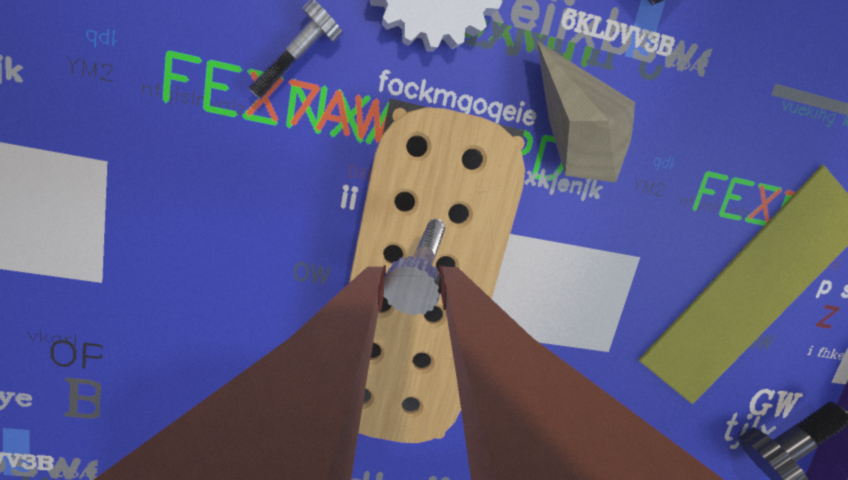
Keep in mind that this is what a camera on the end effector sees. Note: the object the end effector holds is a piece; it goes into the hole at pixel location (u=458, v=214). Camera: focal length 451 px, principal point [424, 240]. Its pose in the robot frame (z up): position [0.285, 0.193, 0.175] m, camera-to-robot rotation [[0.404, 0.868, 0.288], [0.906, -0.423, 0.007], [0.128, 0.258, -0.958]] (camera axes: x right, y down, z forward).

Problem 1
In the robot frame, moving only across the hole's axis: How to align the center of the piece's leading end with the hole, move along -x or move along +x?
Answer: +x
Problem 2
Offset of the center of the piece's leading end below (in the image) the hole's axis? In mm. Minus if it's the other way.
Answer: 0.9
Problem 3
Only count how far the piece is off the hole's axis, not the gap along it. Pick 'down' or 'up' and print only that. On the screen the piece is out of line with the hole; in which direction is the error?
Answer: down
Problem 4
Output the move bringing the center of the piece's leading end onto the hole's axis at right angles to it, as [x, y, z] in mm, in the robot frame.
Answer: [2.6, 8.1, 0.9]
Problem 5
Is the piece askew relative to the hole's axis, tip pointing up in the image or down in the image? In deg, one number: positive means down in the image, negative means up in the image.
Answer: -14.1
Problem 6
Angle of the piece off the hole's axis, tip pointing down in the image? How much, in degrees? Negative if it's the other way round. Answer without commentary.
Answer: -14.1
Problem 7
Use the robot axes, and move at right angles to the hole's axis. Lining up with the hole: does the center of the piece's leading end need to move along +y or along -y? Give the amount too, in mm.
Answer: +y, 8.1 mm
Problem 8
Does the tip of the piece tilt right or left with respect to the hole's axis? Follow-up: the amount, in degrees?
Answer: Right, 12.6°
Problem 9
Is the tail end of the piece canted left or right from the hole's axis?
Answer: Left
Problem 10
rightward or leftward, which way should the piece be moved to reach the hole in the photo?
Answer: rightward
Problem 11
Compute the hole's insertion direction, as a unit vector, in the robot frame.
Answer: [0.07, 0.09, -0.99]
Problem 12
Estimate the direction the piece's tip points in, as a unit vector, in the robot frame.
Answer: [-0.07, 0.38, -0.92]
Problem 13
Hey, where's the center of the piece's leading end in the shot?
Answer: [436, 226]
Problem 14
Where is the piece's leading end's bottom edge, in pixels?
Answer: [436, 235]
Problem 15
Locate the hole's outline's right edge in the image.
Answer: [469, 214]
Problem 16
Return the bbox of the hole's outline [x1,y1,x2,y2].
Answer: [448, 204, 469, 224]
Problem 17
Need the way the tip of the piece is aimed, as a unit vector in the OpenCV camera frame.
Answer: [0.20, -0.46, 0.87]
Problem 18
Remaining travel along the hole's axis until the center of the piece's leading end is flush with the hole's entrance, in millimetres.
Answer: Can't tell exactly from nearly end-on: probably 3 to 19 mm. A look from the side would settle it.
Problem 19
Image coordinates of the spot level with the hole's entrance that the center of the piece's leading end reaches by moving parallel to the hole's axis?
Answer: [434, 217]
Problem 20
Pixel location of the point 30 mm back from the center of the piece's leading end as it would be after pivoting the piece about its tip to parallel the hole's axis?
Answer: [442, 251]
